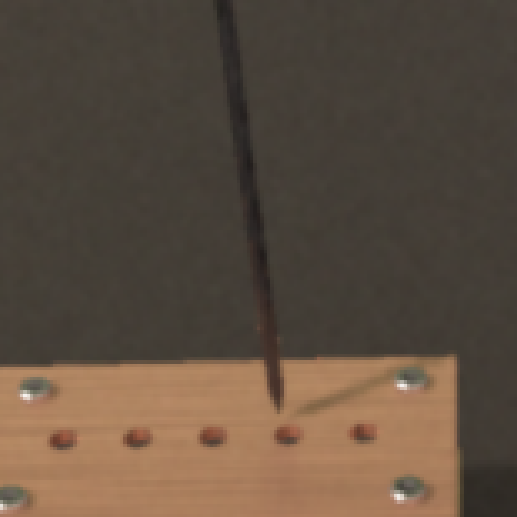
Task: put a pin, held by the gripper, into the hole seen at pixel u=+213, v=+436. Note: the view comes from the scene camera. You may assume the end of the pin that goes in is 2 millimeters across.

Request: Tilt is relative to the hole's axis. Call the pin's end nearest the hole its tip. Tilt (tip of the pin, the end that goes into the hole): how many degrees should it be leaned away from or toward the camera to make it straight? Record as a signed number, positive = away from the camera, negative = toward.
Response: 9°
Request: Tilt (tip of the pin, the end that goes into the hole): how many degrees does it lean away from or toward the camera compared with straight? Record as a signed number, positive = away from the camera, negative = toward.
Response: -9°
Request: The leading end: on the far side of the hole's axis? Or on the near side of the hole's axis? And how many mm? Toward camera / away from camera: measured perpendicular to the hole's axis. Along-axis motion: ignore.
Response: 1.7 mm to the far side
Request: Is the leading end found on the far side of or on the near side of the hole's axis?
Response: far side
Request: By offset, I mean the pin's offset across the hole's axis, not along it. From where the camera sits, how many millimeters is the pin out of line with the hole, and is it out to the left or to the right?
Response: 8.1 mm, to the right
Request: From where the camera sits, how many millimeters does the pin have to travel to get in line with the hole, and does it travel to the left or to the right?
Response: 8.1 mm, to the left
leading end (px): (278, 412)
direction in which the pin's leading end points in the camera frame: [0.10, 0.93, 0.37]
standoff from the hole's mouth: 1.1 mm
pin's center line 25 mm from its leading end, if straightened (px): (263, 241)
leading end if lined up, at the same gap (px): (212, 429)
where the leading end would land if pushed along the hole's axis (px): (279, 420)
